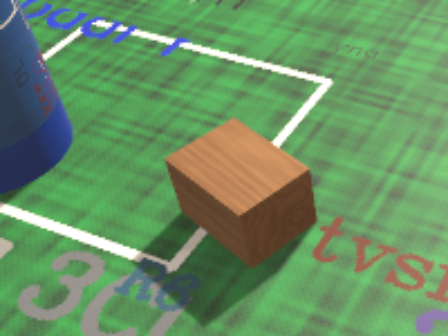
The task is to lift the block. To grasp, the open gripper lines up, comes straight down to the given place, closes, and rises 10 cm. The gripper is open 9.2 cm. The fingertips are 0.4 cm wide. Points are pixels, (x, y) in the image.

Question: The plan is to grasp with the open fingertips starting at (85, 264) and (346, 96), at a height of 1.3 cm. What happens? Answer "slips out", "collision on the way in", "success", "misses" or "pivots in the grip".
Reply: success
